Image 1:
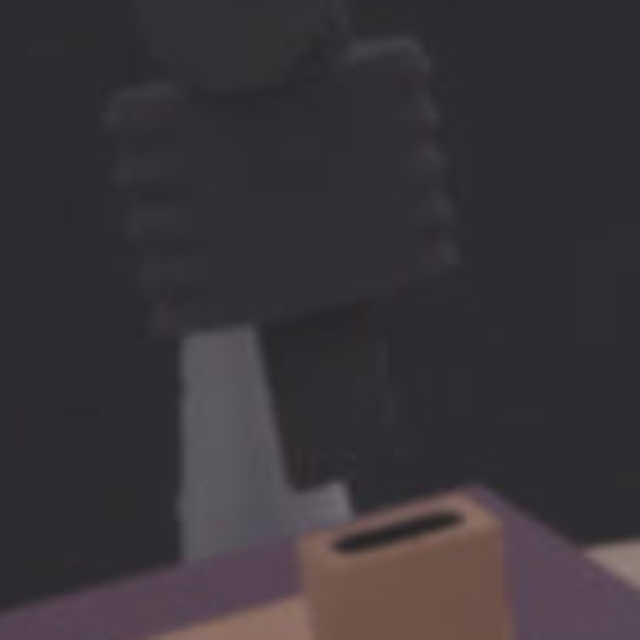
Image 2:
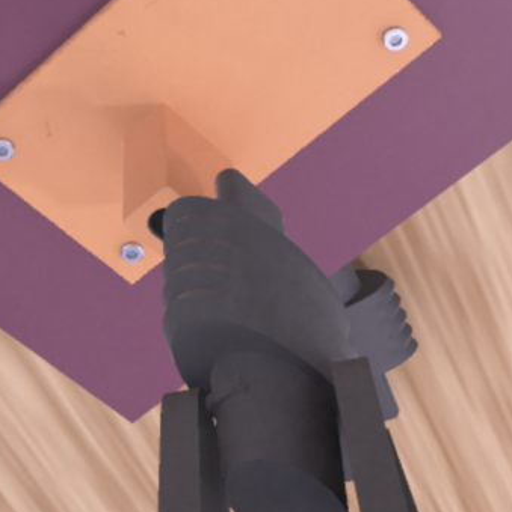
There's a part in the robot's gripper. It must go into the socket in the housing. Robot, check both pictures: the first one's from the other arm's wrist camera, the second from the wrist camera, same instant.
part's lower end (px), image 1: (344, 474)
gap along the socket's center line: 2.3 mm
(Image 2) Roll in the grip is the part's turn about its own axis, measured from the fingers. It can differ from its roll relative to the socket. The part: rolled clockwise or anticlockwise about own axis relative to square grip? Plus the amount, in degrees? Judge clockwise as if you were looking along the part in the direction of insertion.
30 degrees anticlockwise
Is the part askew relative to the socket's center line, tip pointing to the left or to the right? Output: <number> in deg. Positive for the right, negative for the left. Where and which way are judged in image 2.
1
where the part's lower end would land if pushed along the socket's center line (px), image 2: (247, 187)
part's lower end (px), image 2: (248, 197)
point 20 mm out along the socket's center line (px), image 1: (372, 332)
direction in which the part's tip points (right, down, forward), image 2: [0.00, -0.42, 0.91]
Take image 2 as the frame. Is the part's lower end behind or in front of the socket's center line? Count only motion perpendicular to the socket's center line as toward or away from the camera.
in front
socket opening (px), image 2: (185, 239)
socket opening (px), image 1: (398, 531)
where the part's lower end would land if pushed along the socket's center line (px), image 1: (347, 495)
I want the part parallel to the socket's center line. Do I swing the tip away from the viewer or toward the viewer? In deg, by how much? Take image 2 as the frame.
2 degrees toward
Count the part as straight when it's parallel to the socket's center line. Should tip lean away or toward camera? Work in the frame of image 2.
toward
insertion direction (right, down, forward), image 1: [0.09, 0.93, 0.36]
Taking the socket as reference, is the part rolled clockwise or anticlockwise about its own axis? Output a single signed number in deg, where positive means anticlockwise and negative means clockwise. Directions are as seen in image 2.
-1
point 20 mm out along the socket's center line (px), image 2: (192, 332)
